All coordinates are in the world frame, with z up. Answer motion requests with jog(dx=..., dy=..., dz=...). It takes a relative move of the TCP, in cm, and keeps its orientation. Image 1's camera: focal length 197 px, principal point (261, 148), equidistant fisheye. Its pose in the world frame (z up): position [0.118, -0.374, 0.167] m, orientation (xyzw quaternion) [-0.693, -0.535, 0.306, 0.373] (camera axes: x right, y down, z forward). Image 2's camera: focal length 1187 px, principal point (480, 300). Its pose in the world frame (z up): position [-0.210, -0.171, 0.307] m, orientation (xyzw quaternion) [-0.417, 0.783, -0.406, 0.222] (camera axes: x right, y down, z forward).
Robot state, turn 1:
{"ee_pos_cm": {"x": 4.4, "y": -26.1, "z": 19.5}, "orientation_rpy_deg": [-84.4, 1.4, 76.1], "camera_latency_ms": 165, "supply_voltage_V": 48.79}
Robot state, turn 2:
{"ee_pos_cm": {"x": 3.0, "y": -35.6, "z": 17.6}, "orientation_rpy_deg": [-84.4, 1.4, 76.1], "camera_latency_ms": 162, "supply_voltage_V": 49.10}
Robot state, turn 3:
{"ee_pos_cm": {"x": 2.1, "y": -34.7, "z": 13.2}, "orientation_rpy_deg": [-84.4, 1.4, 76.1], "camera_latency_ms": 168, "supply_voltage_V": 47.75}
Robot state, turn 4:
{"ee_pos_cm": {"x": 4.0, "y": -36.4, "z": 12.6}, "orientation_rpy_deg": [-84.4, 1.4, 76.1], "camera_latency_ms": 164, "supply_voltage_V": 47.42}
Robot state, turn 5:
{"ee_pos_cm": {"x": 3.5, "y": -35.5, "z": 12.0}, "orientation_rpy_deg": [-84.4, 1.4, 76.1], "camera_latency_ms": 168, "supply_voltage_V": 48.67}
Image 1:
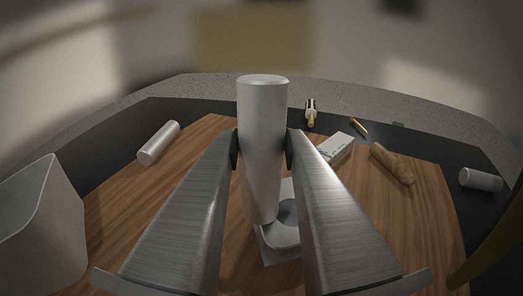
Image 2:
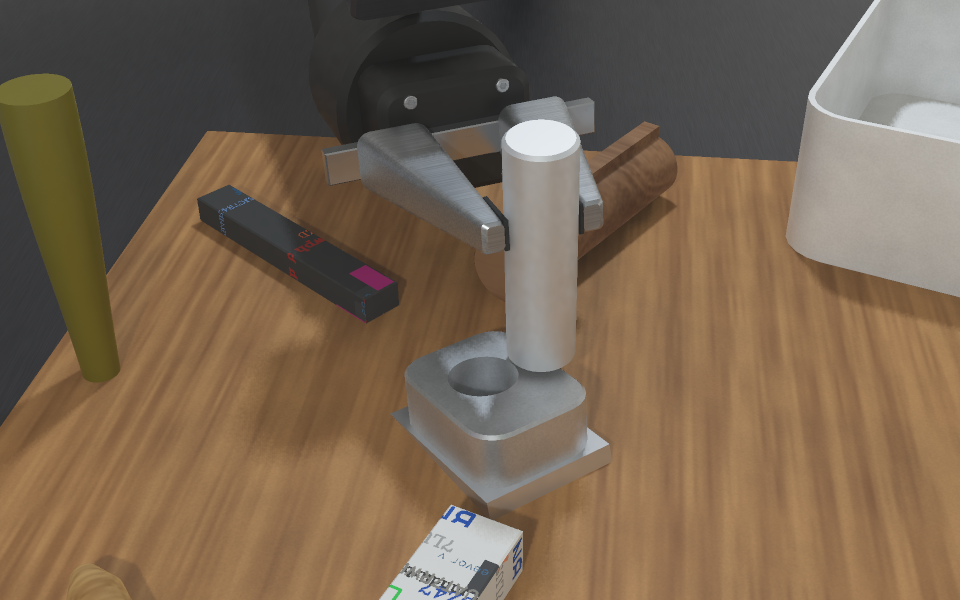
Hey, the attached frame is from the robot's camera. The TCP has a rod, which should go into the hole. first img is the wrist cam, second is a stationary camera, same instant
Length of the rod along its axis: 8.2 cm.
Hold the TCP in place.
jog(dx=0.0, dy=0.0, dz=0.0)
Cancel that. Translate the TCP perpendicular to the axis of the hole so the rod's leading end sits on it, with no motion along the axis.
jog(dx=0.3, dy=2.1, dz=0.0)
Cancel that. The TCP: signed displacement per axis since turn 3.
{"x": 1.4, "y": -0.8, "z": -1.2}
